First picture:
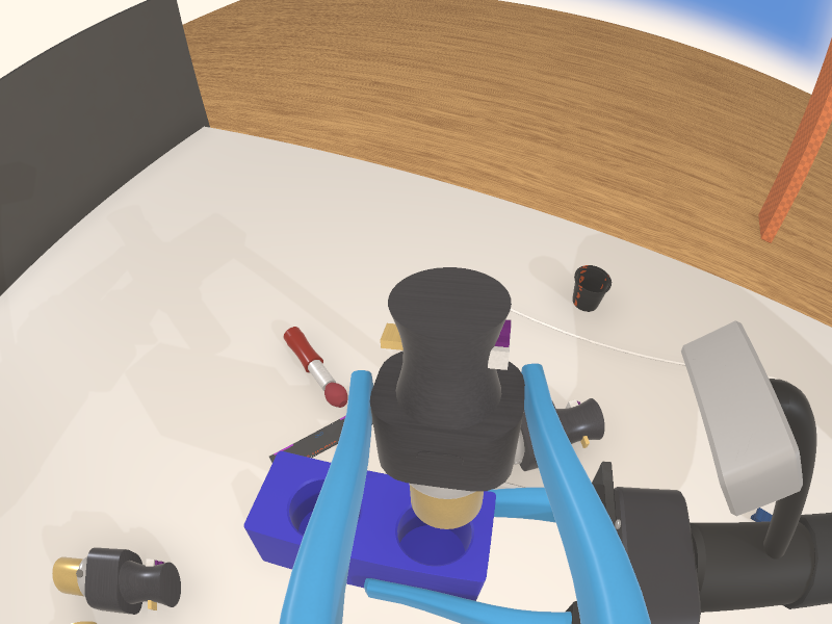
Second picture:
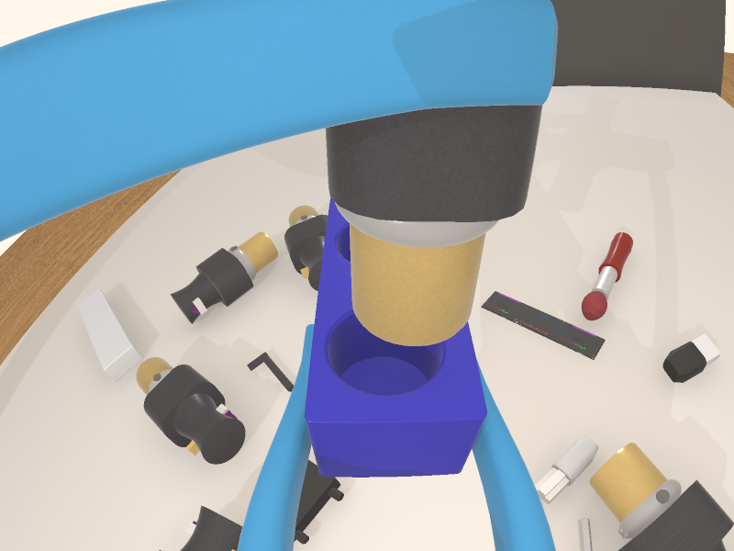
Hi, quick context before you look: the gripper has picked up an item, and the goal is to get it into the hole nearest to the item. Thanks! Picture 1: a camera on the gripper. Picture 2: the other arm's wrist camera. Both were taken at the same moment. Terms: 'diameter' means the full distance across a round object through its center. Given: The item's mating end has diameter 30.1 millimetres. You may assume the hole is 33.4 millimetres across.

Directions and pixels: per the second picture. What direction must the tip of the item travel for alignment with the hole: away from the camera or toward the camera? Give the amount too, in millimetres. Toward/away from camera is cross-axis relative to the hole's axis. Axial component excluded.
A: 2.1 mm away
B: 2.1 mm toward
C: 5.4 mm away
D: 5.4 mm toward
A
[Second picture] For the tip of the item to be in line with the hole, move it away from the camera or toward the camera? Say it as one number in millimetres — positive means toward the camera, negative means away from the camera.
-2.1
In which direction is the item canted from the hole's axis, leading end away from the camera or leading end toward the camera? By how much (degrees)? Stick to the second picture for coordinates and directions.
Toward, 4 degrees
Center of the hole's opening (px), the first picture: [434, 530]
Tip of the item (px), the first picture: [446, 499]
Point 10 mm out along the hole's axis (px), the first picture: [436, 520]
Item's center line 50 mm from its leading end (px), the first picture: [448, 425]
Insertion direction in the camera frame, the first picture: [-0.03, 0.80, 0.60]
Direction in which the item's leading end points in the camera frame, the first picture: [0.04, 0.81, 0.59]
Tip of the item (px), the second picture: [411, 305]
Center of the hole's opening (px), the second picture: [385, 345]
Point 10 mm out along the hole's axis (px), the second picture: [386, 321]
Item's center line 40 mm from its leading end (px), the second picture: [422, 153]
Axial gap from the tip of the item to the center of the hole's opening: 18.9 mm
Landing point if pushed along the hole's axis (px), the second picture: [407, 352]
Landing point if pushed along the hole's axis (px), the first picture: [443, 520]
